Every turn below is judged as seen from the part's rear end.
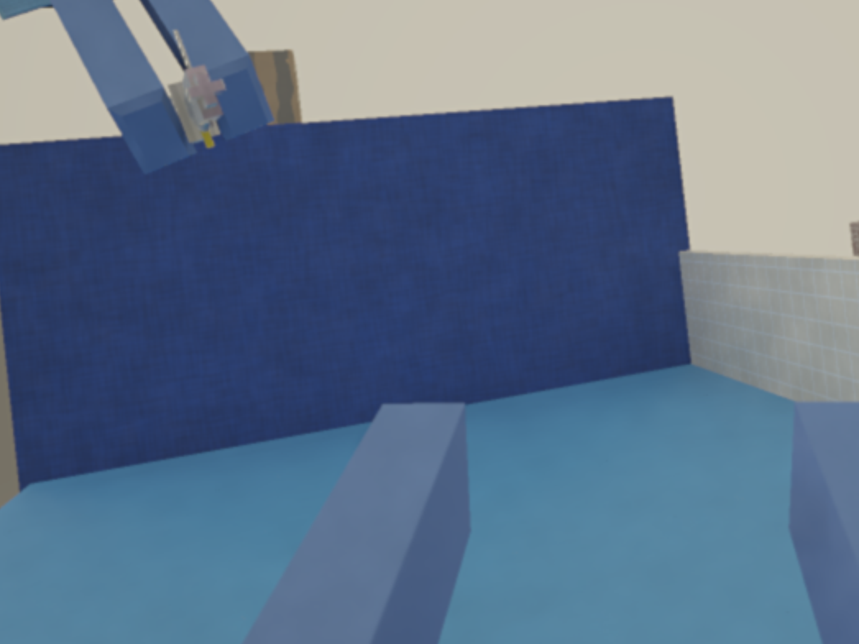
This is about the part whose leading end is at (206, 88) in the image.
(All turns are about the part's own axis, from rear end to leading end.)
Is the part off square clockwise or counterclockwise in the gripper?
Counterclockwise
